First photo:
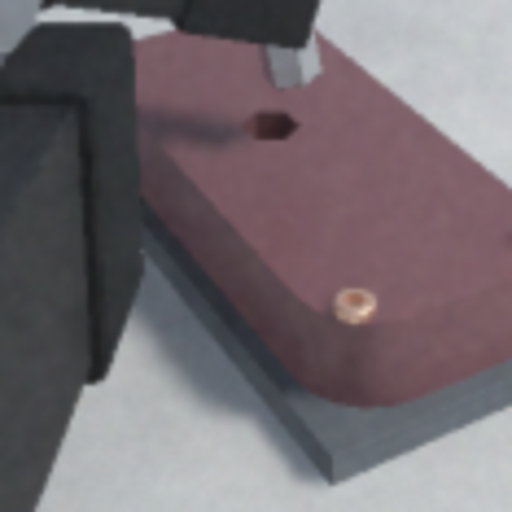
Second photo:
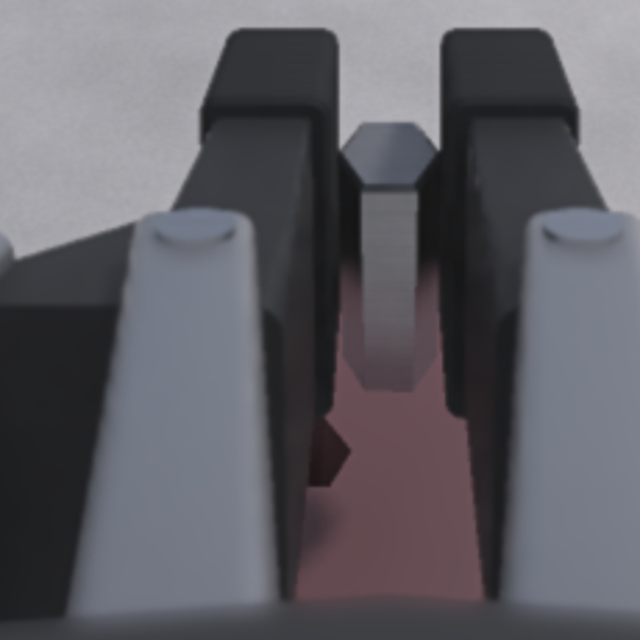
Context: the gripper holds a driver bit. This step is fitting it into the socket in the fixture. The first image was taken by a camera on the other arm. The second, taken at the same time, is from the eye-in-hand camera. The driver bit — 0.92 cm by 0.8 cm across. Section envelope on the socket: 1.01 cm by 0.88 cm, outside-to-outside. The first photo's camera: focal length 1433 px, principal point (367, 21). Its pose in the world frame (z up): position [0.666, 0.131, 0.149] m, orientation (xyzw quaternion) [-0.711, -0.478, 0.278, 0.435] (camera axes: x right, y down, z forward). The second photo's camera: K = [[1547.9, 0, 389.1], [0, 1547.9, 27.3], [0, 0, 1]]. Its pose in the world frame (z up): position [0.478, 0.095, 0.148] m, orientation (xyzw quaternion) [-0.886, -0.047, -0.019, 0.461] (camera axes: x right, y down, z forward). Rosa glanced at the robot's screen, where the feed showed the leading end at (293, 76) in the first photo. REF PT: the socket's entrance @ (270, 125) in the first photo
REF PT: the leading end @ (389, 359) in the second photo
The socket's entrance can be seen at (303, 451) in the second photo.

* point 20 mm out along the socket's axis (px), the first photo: (269, 19)
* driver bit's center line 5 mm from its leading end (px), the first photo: (288, 49)
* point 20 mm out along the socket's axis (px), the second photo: (312, 312)
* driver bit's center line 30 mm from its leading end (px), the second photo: (389, 156)
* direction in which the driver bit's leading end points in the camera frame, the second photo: [0.00, 0.72, 0.70]
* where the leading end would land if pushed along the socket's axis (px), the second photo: (379, 449)
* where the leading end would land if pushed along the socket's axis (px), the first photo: (293, 147)
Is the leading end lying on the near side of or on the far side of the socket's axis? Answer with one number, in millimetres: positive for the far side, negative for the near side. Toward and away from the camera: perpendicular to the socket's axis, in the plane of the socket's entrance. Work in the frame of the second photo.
+1.2
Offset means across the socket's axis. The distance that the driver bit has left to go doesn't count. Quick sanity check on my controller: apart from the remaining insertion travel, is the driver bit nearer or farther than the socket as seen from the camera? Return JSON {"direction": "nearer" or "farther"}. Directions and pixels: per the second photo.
{"direction": "farther"}
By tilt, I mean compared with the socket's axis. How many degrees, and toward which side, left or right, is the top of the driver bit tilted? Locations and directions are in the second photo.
4 degrees, left
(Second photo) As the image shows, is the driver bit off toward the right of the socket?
Yes
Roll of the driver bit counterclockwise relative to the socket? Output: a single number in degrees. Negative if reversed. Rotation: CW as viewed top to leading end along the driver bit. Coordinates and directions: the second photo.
-5
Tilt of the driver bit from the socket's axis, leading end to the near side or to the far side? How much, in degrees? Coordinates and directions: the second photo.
far side, 9°
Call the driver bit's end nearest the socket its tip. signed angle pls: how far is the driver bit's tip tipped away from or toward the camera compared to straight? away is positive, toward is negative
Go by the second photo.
+9°
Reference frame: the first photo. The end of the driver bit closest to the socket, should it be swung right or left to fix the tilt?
It should be swung left.
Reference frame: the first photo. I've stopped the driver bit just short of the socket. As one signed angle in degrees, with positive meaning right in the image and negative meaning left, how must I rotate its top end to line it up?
10°
